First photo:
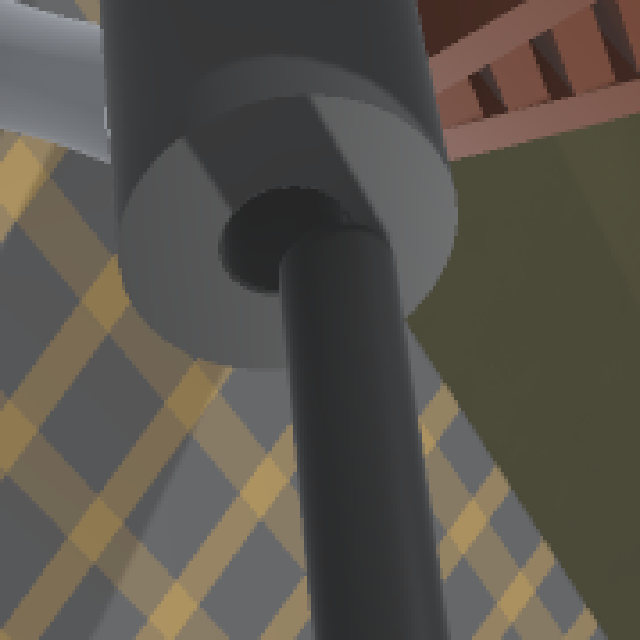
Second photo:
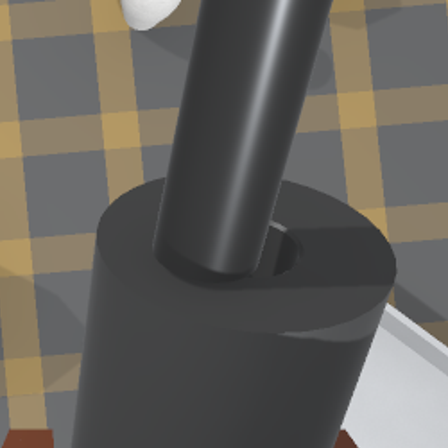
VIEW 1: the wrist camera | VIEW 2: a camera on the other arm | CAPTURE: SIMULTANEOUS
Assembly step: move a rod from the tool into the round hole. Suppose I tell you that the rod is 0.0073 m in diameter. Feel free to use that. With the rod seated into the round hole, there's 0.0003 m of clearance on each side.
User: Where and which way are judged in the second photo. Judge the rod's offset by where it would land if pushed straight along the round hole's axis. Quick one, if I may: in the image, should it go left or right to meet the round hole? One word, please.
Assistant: right
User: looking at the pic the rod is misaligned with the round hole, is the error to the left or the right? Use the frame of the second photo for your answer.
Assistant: to the left
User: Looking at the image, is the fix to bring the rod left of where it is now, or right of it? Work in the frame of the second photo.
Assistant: The fix is to bring it right.
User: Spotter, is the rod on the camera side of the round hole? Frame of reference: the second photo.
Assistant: Yes
